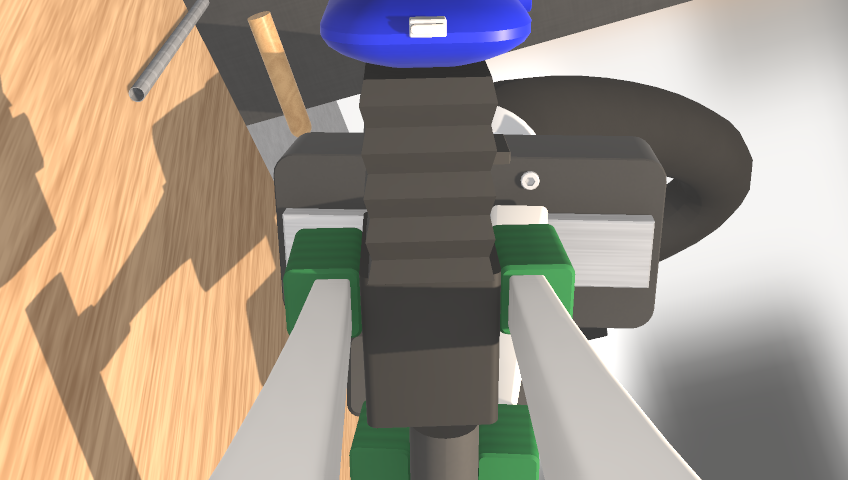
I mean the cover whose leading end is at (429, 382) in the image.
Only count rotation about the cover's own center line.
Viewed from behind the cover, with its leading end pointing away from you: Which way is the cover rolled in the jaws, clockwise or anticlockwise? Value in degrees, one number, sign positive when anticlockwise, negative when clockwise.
0

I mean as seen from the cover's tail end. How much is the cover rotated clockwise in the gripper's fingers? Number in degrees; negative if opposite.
0
